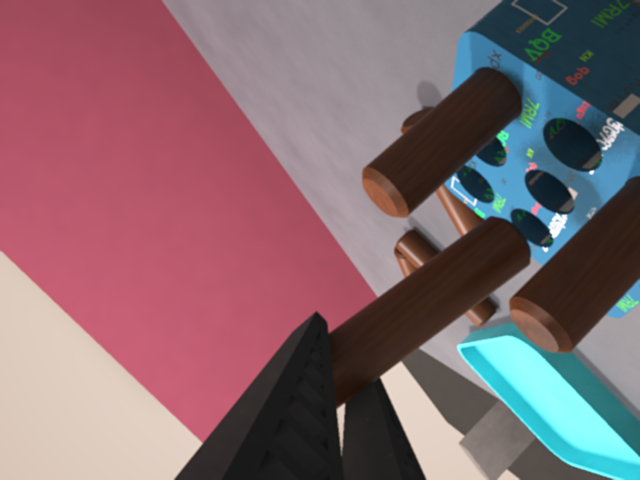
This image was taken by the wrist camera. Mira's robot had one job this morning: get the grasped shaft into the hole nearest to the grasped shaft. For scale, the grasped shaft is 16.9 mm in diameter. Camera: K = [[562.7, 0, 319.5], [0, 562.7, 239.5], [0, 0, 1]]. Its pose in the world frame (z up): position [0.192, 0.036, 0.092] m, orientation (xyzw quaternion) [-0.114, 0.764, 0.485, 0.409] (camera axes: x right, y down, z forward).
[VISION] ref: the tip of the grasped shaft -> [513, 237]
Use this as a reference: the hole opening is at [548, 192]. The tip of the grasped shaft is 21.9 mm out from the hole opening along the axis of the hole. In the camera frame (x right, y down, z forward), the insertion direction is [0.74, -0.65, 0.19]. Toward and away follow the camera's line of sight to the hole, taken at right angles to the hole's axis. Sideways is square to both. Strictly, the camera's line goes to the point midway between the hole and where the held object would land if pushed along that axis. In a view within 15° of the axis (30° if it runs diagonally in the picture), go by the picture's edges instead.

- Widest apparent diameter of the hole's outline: 60 px
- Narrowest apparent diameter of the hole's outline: 31 px
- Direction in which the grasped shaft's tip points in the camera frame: [0.81, -0.57, 0.12]
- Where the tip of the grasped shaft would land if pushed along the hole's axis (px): [565, 186]
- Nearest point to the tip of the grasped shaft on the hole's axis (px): [498, 240]
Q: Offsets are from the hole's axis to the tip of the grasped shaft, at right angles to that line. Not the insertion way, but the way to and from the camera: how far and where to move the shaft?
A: 8.1 mm farther from the camera
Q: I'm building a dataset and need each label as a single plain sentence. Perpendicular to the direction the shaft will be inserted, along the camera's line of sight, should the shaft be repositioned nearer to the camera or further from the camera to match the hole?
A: It should be repositioned further from the camera.
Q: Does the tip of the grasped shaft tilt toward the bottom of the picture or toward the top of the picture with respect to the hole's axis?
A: Down
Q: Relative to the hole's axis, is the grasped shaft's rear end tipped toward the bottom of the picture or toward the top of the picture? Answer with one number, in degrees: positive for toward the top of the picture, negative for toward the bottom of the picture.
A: 7.1
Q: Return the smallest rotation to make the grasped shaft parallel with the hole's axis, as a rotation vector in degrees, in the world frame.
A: [1, -8, 0]
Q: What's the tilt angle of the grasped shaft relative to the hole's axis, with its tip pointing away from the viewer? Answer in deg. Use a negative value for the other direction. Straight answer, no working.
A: -3.1
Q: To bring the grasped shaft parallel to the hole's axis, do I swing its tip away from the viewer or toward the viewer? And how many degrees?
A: Away, 3.1 degrees
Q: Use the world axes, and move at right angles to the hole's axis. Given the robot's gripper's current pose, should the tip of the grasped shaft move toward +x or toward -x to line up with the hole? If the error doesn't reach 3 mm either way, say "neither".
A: +x
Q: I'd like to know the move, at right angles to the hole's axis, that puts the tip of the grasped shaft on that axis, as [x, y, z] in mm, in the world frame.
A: [4.6, 7.0, 0.0]
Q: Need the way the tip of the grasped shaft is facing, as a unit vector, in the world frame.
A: [-0.13, -0.01, -0.99]
